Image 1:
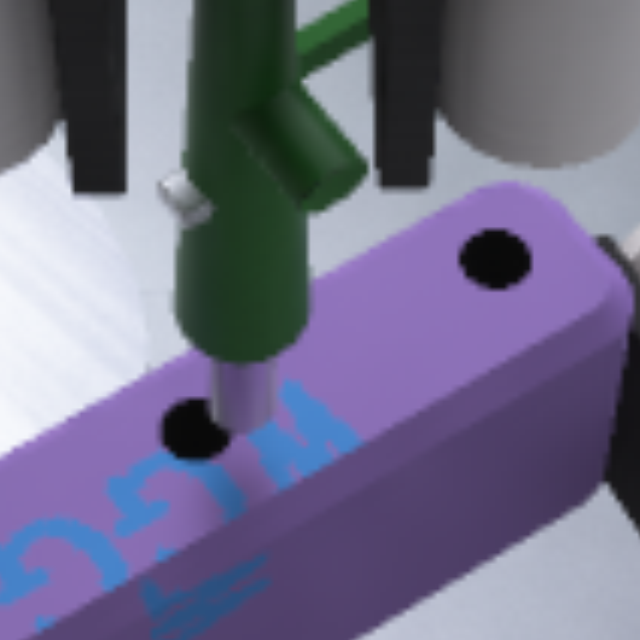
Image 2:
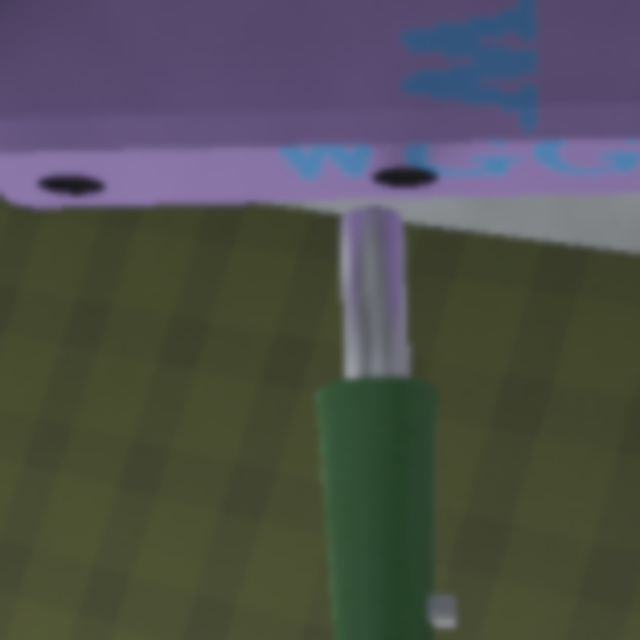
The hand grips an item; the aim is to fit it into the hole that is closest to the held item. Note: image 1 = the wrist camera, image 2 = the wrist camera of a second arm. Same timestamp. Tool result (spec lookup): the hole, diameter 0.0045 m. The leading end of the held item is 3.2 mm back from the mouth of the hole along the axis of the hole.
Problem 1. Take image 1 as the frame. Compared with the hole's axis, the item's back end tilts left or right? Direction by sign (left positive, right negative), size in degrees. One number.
-1
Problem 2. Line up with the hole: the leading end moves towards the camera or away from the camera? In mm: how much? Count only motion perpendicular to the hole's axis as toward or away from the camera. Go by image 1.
away, 0.5 mm
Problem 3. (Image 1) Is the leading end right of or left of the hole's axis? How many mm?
right, 2.7 mm
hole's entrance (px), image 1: (196, 429)
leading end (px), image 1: (241, 405)
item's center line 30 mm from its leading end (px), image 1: (243, 115)
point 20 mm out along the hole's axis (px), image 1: (185, 230)
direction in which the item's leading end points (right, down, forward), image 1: [0.00, 0.43, 0.90]
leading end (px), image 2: (372, 217)
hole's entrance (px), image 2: (405, 177)
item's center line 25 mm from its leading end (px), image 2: (383, 603)
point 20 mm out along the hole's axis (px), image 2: (407, 481)
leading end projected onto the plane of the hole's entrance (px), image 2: (371, 169)
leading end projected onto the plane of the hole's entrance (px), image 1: (242, 435)
